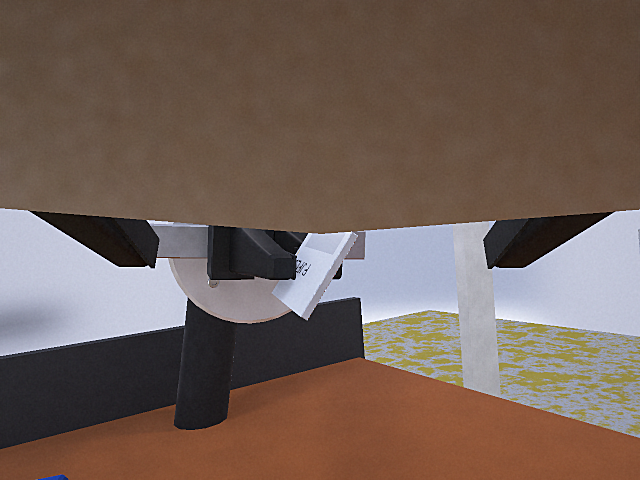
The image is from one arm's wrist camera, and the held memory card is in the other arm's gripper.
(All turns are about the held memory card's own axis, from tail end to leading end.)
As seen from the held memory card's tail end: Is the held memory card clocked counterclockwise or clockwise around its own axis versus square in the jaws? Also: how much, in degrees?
31° counterclockwise
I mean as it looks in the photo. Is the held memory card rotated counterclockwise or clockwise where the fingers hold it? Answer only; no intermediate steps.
Clockwise
